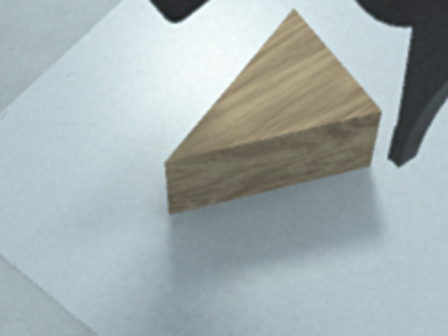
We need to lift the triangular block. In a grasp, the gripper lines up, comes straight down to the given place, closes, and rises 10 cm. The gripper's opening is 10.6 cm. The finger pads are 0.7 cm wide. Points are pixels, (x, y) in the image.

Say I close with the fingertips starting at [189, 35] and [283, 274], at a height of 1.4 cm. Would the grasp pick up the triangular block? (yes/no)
yes
